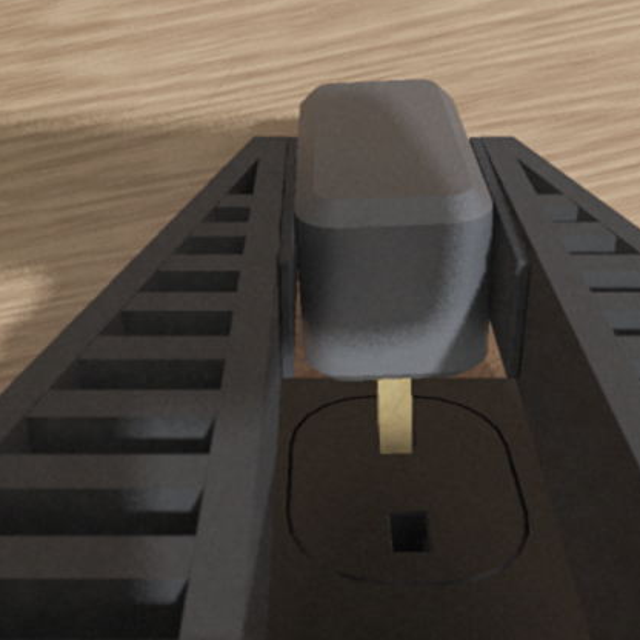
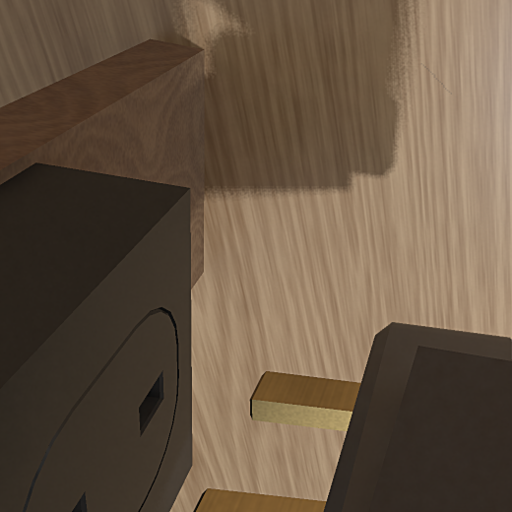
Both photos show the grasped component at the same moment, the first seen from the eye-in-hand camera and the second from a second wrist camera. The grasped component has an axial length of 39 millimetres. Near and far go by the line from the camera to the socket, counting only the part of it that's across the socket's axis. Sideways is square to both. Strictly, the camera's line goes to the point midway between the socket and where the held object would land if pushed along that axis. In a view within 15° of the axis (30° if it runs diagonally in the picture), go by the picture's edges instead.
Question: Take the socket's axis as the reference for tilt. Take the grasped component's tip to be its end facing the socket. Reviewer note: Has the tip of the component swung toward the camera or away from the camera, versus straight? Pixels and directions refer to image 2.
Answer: The tip has swung 4° away from the camera.
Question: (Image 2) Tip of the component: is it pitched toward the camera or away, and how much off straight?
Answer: Away, 4°
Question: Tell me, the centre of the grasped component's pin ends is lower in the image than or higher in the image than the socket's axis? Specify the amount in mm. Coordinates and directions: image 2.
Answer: Higher, 2.9 mm
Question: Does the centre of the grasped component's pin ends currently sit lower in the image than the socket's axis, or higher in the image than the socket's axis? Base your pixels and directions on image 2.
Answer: Higher
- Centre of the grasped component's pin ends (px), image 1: x=388, y=389
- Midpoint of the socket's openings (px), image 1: x=402, y=477
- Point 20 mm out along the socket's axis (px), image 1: x=407, y=358
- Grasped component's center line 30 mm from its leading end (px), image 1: x=384, y=197
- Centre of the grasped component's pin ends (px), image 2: x=228, y=450
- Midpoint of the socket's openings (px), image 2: x=115, y=461
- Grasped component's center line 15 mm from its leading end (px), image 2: x=340, y=463
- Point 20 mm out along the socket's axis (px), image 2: x=271, y=478
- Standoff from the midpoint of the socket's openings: 13.7 mm
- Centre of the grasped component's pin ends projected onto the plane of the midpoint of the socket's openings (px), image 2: x=121, y=438
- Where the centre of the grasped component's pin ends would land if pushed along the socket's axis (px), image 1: x=386, y=469
